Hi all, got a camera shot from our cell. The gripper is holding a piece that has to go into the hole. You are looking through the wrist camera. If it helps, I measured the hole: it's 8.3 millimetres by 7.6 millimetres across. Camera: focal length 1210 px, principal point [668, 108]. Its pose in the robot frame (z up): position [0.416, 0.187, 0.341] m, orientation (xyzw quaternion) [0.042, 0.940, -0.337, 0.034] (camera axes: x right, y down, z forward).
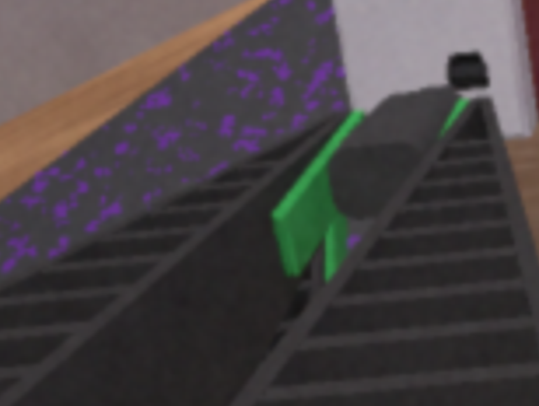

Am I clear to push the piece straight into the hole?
Yes. It's lined up and straight, so guide it straight in.
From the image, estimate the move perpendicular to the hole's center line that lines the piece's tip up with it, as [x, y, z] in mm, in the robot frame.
[0.0, -0.1, 0.1]
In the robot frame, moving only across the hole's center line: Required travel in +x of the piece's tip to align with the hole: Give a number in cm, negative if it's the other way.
0.0
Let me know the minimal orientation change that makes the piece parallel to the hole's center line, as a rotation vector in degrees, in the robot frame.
[0, 0, 0]
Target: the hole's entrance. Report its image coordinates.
[466, 71]
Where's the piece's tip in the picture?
[439, 105]
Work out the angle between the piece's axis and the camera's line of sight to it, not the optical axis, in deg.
18°
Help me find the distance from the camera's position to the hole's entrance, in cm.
24.0 cm
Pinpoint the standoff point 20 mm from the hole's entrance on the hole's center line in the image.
[447, 95]
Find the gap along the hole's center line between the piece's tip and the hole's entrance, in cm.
2.7 cm
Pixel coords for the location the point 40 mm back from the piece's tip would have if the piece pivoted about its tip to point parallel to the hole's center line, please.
[385, 174]
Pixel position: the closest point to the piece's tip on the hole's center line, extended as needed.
[439, 105]
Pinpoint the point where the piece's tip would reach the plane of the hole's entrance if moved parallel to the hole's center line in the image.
[466, 71]
